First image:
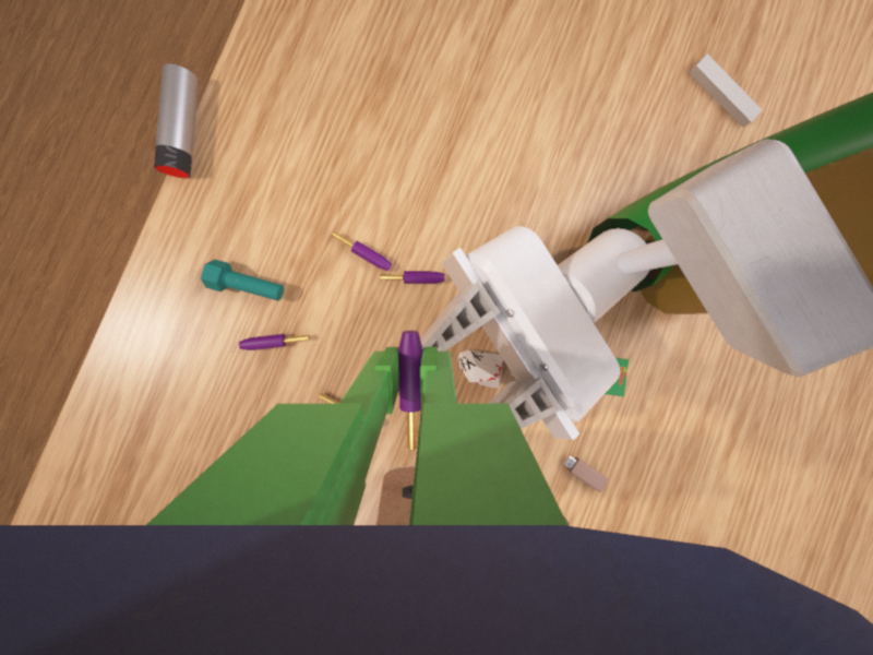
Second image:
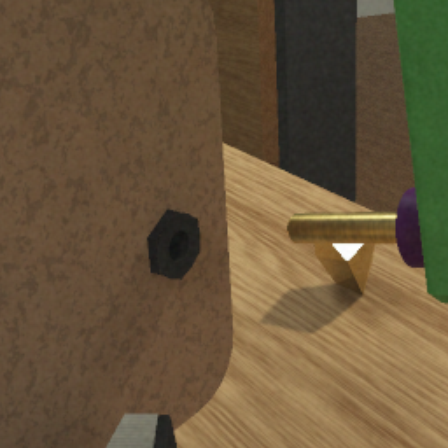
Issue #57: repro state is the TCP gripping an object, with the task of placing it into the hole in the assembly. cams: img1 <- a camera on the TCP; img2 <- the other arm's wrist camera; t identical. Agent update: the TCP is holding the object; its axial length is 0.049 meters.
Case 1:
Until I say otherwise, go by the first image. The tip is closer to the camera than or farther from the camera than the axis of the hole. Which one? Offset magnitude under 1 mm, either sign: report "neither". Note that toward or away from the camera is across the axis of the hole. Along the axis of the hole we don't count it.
closer
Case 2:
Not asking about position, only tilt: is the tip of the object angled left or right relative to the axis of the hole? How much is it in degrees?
0.6 degrees left
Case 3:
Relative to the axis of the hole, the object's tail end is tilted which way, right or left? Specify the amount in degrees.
0.6 degrees right
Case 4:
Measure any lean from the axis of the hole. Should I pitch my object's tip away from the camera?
No.
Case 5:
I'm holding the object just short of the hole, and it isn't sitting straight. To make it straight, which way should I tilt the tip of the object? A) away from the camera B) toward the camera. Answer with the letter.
B
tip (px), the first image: (412, 448)
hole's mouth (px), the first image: (413, 489)
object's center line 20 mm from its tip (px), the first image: (411, 402)
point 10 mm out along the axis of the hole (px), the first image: (412, 466)
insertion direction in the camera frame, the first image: [0.03, 1.00, -0.01]
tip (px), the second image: (293, 228)
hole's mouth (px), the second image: (179, 246)
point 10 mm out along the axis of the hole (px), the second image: (234, 259)
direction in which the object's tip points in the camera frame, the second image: [-0.83, -0.01, 0.55]
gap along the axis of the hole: 19.8 mm
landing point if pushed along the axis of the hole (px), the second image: (176, 202)
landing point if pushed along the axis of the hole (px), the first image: (413, 497)
